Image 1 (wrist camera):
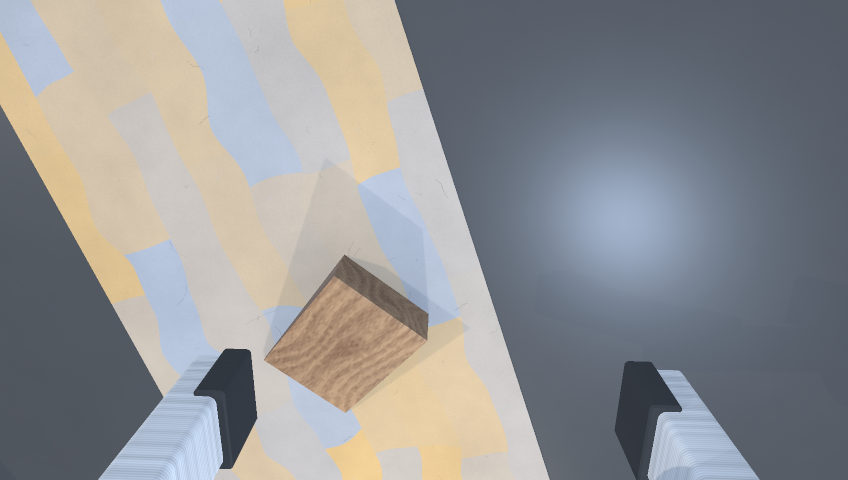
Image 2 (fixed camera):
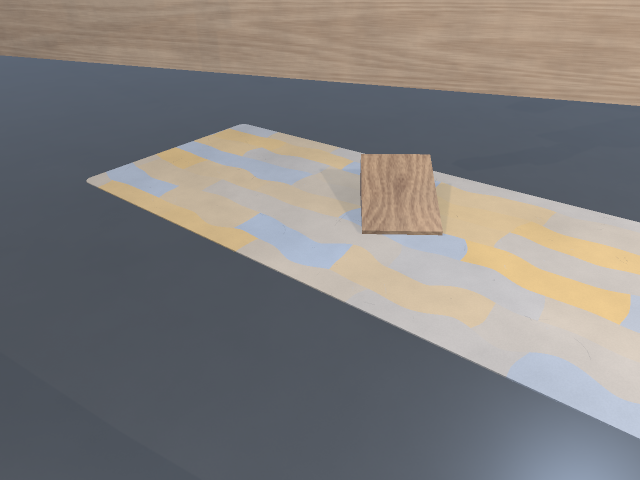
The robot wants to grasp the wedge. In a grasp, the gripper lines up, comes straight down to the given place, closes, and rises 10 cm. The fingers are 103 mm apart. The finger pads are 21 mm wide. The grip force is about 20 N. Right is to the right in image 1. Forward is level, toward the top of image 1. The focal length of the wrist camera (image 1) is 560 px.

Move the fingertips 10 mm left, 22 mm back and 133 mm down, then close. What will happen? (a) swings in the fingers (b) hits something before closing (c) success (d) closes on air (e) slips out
b

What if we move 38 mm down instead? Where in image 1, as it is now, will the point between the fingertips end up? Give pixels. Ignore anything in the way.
[436, 327]

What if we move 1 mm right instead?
[438, 391]

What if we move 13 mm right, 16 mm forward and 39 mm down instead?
[476, 283]

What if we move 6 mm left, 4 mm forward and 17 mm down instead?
[416, 348]
